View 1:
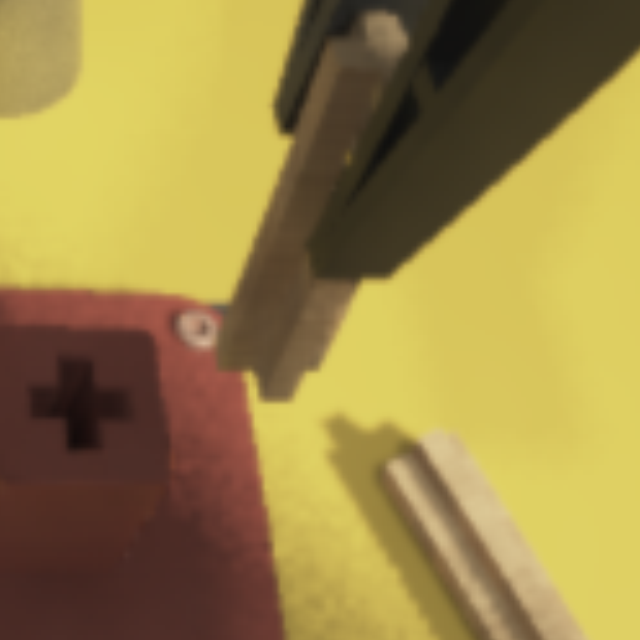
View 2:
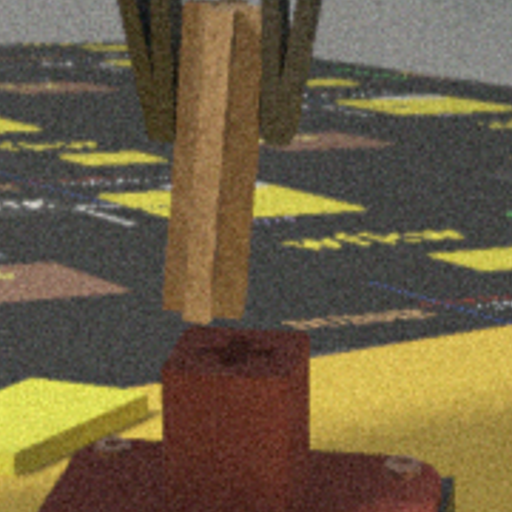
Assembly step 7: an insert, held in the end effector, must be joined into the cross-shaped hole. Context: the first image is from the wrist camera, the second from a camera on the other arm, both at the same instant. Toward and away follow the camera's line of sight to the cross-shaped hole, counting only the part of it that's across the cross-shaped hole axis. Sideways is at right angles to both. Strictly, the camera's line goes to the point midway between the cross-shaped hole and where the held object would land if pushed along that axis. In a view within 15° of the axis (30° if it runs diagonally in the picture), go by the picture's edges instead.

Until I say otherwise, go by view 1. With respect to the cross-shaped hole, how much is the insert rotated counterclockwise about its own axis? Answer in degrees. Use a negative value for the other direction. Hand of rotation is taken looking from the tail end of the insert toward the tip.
0

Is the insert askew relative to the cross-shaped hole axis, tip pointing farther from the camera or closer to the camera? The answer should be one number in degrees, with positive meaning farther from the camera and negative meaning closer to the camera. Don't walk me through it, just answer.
-3

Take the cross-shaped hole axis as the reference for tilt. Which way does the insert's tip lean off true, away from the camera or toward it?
Toward

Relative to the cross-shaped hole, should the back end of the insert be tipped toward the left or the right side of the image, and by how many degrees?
Toward the right side, 5 degrees

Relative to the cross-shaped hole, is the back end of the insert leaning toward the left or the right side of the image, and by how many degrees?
Toward the left side, 5 degrees
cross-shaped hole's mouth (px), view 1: [80, 401]
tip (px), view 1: [265, 357]
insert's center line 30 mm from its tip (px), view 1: [365, 126]
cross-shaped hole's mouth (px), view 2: [236, 350]
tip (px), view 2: [203, 310]
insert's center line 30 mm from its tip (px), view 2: [222, 68]
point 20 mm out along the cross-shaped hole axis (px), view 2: [233, 203]
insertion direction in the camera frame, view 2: [0.01, 0.90, 0.44]
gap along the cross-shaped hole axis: 10.8 mm
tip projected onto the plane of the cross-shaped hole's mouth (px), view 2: [205, 392]
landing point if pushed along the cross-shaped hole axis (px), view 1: [228, 414]
